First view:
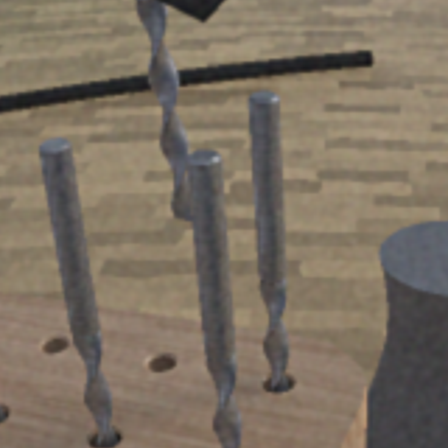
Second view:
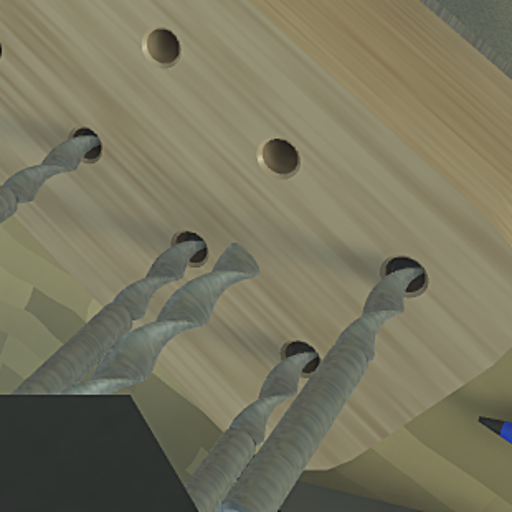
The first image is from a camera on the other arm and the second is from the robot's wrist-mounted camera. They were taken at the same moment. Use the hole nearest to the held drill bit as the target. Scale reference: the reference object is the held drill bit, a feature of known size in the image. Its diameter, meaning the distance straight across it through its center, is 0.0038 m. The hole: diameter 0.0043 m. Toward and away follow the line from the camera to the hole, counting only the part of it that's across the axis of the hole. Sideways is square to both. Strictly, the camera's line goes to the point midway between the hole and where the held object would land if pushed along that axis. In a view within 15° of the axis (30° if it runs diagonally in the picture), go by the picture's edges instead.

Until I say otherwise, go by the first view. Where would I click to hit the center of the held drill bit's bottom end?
x=186, y=217

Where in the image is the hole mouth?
x=161, y=362

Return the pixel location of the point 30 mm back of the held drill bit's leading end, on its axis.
x=151, y=7

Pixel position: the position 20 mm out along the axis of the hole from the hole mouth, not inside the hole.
x=145, y=242

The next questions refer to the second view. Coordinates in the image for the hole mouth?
x=278, y=158

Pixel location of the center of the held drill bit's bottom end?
x=245, y=259

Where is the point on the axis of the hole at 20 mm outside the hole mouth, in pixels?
x=198, y=234

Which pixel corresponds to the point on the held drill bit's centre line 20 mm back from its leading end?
x=126, y=365

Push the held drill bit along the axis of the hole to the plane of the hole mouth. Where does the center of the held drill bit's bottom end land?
x=331, y=167

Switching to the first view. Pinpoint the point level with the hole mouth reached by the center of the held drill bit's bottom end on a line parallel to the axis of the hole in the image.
x=200, y=352

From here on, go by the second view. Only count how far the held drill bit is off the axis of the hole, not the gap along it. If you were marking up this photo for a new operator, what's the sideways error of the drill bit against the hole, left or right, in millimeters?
Right, 4.7 mm

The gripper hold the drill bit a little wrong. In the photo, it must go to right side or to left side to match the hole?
Left side

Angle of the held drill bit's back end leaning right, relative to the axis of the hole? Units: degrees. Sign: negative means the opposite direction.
-3

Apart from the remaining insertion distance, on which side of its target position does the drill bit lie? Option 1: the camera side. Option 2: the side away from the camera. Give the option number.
1
